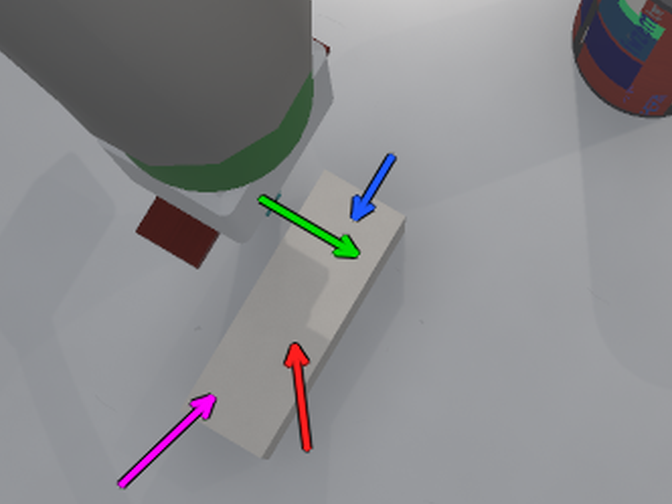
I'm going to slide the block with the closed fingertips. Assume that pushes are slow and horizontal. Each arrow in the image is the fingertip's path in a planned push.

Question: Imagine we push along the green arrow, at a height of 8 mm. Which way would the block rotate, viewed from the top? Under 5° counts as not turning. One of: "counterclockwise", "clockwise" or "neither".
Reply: clockwise
